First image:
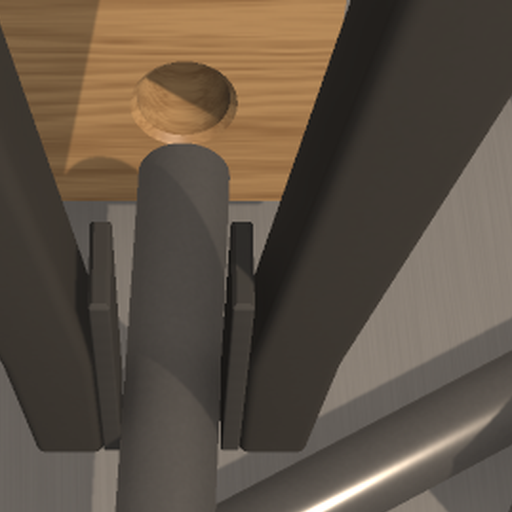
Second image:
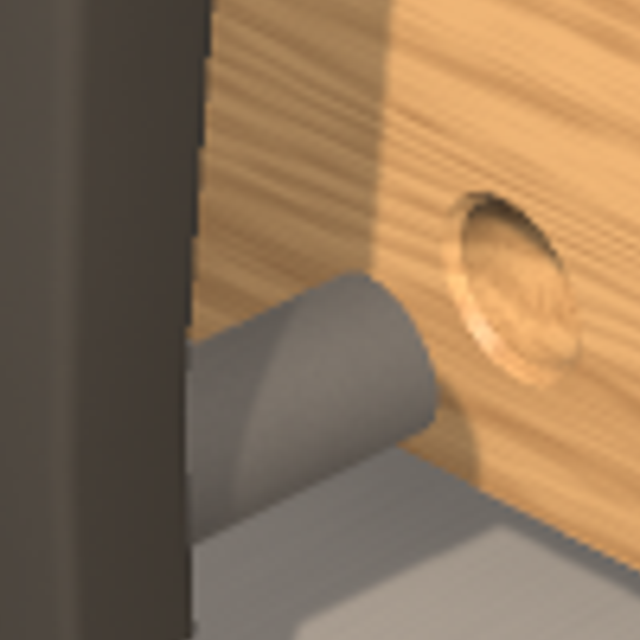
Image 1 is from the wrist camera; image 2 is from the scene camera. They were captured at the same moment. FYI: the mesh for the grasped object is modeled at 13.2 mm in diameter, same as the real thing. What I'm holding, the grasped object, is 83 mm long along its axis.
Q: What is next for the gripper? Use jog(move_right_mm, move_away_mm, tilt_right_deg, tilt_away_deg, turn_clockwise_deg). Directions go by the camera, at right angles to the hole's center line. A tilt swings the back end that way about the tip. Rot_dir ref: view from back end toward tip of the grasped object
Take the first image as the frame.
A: jog(0.0, 0.0, 3, -2, 0)
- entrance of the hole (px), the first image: [183, 105]
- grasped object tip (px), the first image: [184, 176]
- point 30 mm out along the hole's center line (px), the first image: [184, 278]
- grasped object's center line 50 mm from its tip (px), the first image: [166, 494]
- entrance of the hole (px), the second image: [511, 289]
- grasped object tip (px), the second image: [382, 353]
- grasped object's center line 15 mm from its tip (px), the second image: [218, 432]
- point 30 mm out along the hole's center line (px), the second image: [199, 443]
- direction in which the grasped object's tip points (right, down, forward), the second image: [0.70, -0.42, 0.58]
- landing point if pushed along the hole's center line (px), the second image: [511, 289]
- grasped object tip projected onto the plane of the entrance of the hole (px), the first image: [183, 105]
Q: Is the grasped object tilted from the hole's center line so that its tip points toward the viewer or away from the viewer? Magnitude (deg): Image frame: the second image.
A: toward, 3°
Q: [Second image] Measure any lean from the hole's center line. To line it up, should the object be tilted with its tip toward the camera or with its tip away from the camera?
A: Tilt it 3° with its tip away from the camera.
